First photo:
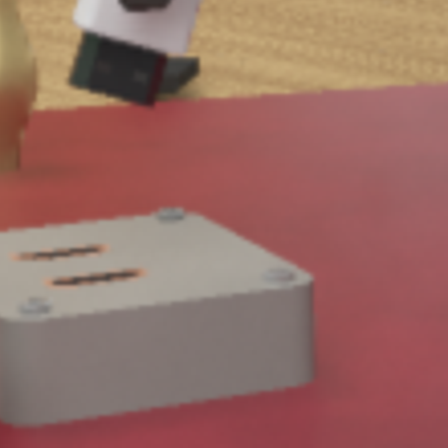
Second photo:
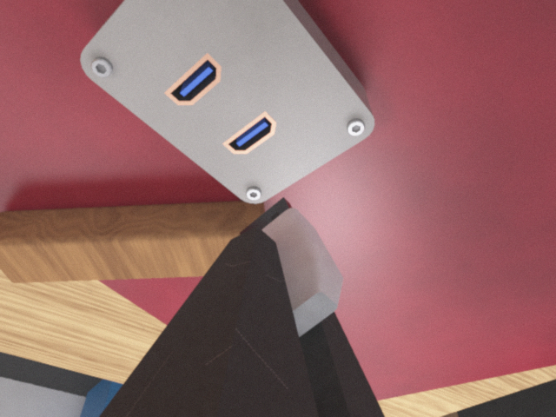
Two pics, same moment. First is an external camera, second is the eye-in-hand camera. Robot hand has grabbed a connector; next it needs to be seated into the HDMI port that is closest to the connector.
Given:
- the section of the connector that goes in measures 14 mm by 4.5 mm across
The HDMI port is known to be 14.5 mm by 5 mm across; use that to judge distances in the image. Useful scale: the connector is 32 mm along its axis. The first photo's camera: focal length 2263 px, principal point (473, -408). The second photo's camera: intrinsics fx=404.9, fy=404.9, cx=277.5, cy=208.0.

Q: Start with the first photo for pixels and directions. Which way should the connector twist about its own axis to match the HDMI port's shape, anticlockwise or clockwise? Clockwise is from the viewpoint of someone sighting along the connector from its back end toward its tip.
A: Anticlockwise

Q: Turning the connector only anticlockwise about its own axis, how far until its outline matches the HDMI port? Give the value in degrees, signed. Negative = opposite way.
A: +4

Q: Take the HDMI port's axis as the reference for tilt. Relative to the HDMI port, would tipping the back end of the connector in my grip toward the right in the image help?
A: No

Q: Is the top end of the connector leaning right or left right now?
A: Right

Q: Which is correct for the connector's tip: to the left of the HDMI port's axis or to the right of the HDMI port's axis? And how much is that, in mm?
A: 2.5 mm right

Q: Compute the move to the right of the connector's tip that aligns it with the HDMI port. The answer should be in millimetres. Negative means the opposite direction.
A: -2.5

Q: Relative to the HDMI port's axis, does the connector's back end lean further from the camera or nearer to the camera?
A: Further

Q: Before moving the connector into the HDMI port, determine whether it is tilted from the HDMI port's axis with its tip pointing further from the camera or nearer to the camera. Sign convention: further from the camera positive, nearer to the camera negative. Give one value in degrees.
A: -6

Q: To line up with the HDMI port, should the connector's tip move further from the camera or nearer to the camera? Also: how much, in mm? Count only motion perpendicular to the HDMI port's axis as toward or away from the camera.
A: 6.0 mm further

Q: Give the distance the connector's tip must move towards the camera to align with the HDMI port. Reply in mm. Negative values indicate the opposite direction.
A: -6.0
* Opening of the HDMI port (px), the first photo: (97, 278)
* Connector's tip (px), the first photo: (111, 97)
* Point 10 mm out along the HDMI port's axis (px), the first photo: (96, 214)
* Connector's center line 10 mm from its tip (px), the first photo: (129, 35)
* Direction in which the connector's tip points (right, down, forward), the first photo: [-0.26, 0.94, -0.22]
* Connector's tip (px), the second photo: (266, 219)
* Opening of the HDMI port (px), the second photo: (251, 136)
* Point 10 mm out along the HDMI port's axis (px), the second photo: (250, 157)
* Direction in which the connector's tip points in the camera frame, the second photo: [-0.24, -0.51, 0.82]
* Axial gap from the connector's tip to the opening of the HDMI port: 29.1 mm
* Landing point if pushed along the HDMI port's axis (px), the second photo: (268, 148)
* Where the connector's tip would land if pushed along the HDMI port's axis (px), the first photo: (113, 285)

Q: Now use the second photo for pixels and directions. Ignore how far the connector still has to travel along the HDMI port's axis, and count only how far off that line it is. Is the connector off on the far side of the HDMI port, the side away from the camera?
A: Yes

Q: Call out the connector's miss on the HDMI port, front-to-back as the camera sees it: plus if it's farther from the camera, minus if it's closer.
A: +4.1 mm
